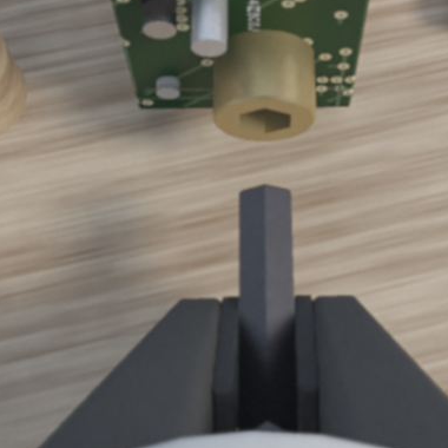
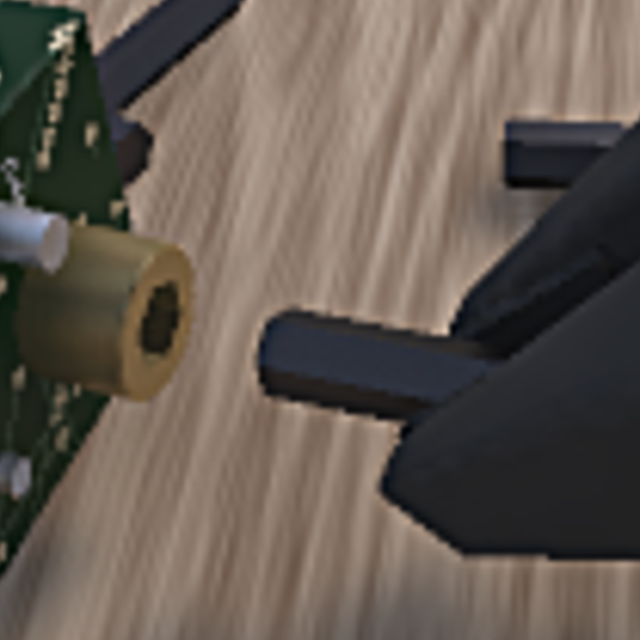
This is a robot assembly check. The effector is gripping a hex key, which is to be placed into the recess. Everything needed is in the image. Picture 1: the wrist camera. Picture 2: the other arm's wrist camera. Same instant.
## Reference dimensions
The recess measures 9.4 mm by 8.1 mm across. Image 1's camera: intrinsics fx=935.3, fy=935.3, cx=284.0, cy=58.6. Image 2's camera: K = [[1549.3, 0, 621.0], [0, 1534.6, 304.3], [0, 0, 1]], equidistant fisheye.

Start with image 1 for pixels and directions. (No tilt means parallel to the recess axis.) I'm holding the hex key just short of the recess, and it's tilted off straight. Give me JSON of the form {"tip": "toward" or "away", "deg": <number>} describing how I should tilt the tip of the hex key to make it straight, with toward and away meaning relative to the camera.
{"tip": "toward", "deg": 3}

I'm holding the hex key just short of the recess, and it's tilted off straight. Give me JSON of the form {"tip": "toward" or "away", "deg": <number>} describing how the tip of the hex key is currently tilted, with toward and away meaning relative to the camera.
{"tip": "away", "deg": 3}

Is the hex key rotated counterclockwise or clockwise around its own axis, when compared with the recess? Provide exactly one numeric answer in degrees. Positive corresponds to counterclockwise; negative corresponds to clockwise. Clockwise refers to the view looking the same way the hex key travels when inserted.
2

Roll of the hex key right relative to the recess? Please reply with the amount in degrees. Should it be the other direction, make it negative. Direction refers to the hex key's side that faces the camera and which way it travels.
-2
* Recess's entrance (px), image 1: (264, 121)
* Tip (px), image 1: (265, 194)
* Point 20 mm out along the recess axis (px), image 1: (265, 246)
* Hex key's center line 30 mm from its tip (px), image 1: (268, 405)
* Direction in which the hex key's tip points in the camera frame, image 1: [-0.02, -0.85, 0.53]
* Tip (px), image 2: (271, 350)
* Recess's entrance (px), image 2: (160, 323)
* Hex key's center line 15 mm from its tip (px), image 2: (419, 379)
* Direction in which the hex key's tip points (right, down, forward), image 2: [-0.97, -0.17, 0.18]
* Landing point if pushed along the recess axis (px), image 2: (160, 323)
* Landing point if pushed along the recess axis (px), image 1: (264, 121)
